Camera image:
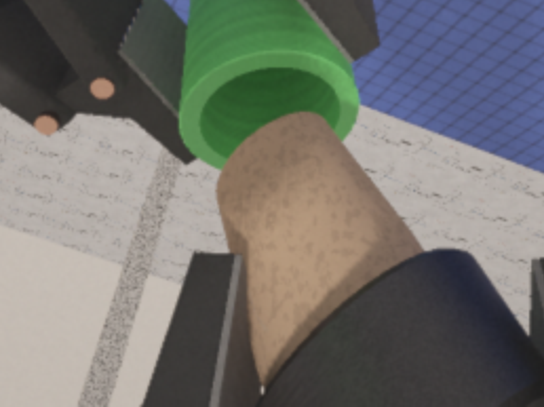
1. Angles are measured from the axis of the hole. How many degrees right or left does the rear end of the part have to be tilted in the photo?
21° left.

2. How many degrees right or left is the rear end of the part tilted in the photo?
21° right.

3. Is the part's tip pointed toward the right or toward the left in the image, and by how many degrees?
Toward the left, 21°

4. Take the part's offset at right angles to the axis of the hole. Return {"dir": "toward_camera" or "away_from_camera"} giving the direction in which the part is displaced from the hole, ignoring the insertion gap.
{"dir": "toward_camera"}
